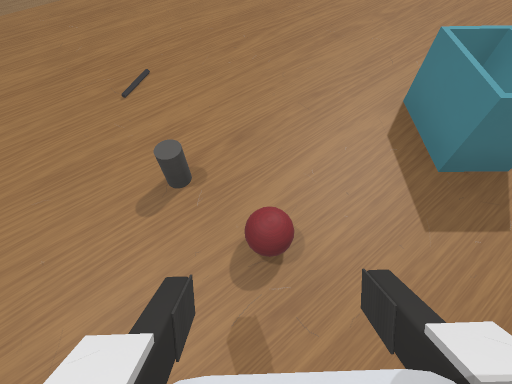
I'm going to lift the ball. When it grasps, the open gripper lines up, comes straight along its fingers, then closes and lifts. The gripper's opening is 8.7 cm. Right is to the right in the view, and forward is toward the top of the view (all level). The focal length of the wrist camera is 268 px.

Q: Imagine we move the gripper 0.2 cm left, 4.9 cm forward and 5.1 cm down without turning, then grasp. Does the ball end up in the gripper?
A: Yes.

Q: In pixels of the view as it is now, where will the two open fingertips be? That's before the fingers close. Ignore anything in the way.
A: (213, 246) and (325, 242)

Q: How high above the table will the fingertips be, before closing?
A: 1.5 cm

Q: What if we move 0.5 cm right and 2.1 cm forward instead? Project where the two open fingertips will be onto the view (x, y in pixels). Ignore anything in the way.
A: (207, 256) and (361, 250)

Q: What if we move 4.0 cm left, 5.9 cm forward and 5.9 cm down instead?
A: (170, 238) and (275, 235)

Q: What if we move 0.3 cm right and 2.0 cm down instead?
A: (205, 303) and (355, 298)
